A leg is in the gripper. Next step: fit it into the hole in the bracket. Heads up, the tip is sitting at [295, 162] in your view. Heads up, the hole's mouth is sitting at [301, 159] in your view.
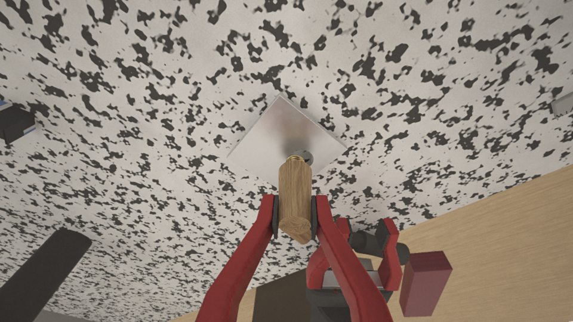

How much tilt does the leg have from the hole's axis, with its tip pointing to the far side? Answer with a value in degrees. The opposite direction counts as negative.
0.0
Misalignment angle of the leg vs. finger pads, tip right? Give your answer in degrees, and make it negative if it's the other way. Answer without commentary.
0.0
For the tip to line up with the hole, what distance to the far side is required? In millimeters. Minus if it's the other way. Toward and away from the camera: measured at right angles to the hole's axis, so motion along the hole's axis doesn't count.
-1.2
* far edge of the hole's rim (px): [301, 167]
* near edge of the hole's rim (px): [301, 151]
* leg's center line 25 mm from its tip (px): [295, 184]
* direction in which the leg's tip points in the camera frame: [0.04, -0.63, 0.77]
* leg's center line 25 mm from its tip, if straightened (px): [295, 184]
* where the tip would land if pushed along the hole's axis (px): [295, 160]
